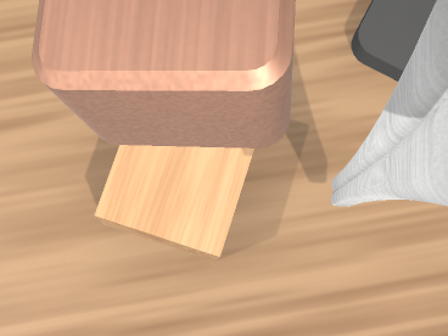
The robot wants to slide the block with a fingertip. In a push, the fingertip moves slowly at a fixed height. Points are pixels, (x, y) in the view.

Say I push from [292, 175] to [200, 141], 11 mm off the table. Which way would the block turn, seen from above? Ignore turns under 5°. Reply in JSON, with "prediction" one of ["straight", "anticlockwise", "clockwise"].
{"prediction": "anticlockwise"}

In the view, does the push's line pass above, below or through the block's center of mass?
Above it
